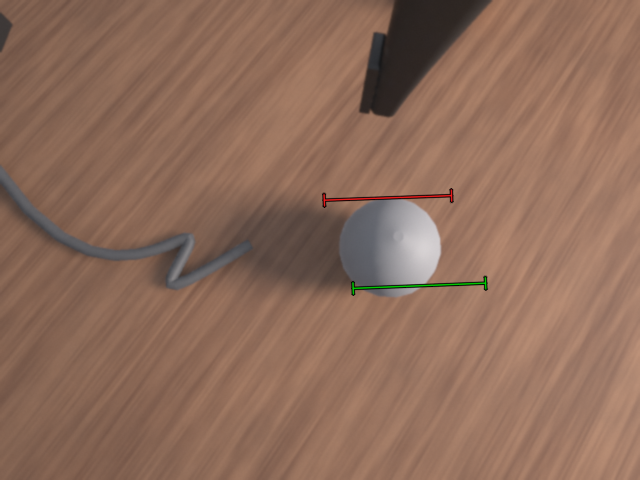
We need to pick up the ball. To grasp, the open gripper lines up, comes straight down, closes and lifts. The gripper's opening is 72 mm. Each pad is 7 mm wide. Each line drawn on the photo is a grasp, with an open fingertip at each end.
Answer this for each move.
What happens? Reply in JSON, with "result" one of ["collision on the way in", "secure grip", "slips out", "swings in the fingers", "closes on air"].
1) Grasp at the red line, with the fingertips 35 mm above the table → {"result": "slips out"}
